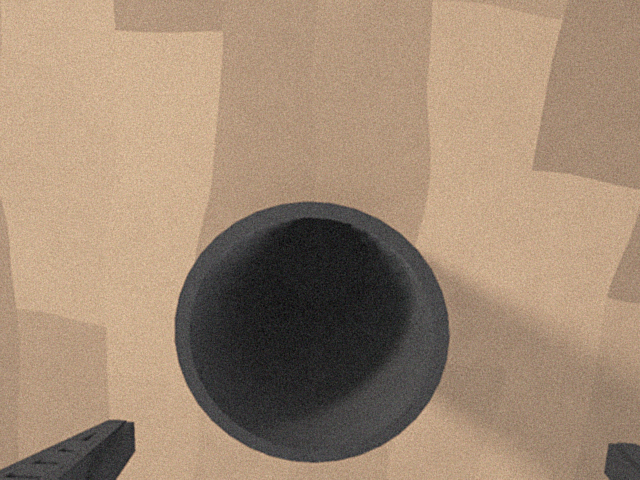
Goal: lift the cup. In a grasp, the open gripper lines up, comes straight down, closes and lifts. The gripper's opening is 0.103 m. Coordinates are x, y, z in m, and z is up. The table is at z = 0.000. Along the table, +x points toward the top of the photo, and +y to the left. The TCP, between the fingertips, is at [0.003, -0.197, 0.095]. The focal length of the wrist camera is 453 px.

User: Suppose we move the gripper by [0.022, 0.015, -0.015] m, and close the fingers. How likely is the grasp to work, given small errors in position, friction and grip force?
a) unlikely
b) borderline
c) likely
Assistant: c

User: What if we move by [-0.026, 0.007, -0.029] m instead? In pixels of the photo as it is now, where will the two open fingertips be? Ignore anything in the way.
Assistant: [162, 456] and [513, 472]

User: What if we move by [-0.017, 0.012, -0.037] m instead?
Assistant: [153, 412] and [488, 427]

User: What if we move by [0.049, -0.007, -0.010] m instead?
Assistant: [169, 210] and [633, 227]

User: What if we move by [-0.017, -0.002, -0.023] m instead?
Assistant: [184, 441] and [557, 459]

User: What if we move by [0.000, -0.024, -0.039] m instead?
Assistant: [267, 360] and [608, 375]
